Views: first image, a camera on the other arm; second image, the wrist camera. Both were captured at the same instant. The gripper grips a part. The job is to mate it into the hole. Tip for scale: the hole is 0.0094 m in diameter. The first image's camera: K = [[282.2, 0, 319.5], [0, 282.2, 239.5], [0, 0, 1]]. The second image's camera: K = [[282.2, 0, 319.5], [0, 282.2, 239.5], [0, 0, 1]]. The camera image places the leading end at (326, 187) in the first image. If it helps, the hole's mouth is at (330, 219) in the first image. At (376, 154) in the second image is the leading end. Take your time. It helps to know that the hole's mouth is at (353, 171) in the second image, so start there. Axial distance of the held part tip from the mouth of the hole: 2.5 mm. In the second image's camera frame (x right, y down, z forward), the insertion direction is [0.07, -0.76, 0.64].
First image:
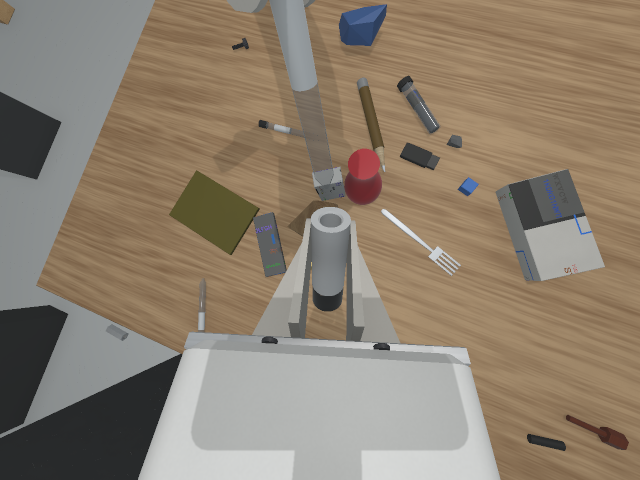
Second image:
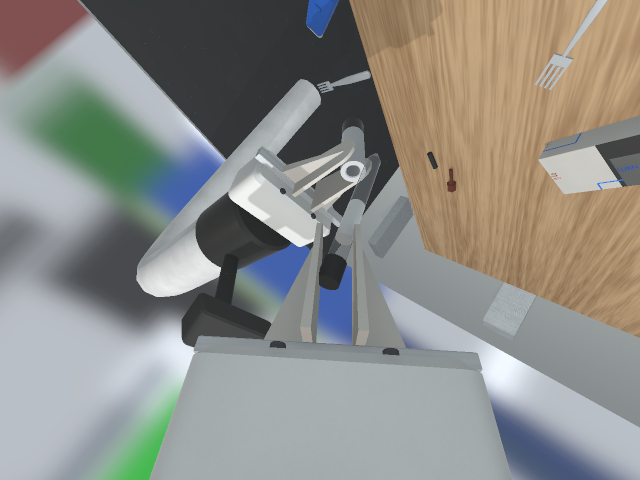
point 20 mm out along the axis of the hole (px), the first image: (332, 178)
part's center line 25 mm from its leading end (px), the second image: (367, 178)
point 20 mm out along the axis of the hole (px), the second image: (353, 190)
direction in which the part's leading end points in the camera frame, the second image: [0.33, -0.73, 0.60]
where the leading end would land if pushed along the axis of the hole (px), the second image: (375, 152)
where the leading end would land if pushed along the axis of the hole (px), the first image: (326, 191)
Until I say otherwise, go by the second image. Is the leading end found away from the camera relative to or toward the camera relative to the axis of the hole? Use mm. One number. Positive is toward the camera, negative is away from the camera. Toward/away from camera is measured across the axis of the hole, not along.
13
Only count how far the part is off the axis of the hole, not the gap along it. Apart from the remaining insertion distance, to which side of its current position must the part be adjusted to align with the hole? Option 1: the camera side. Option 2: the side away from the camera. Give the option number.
2
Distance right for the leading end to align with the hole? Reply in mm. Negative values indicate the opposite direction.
-15
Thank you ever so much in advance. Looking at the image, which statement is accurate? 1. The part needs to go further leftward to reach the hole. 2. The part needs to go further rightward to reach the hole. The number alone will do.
1
